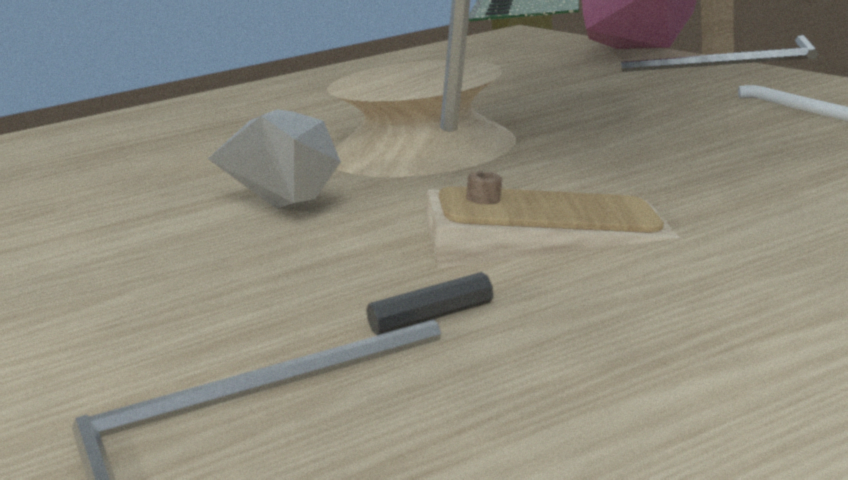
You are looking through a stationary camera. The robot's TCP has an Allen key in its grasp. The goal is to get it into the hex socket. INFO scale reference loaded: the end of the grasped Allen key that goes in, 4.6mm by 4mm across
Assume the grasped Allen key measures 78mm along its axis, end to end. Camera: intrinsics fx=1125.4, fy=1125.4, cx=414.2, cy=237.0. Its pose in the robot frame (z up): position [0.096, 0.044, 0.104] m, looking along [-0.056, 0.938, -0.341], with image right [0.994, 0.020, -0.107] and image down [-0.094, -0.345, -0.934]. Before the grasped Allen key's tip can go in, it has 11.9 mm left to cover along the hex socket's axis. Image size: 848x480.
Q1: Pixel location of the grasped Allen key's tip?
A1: [448, 129]
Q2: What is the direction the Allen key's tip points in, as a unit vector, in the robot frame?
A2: [-0.19, 0.07, -0.98]
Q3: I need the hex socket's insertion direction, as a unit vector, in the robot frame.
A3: [-0.18, -0.02, -0.98]
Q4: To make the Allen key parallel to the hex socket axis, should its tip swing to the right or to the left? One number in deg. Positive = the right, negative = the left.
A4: 1
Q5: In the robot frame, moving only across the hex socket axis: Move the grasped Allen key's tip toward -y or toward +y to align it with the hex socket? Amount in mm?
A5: 1.7 mm +y
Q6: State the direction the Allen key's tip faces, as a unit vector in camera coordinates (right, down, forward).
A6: [-0.08, 0.91, 0.41]
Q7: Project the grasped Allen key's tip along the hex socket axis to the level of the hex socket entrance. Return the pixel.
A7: [444, 174]
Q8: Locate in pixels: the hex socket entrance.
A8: [485, 175]
